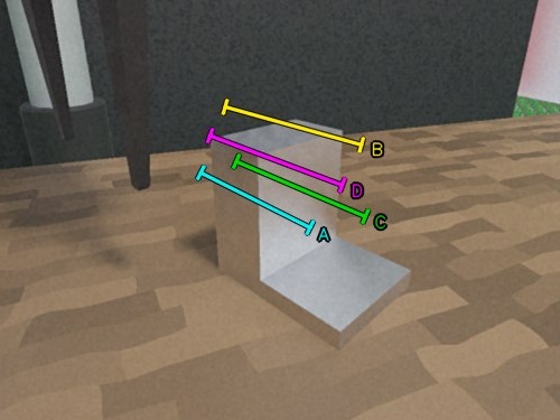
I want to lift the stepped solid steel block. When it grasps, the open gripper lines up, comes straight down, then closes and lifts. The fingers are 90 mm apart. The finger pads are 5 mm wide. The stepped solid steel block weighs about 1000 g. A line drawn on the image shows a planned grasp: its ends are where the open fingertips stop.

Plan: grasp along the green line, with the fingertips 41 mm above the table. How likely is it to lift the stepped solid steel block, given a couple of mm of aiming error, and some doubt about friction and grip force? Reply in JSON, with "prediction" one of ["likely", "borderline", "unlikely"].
{"prediction": "likely"}
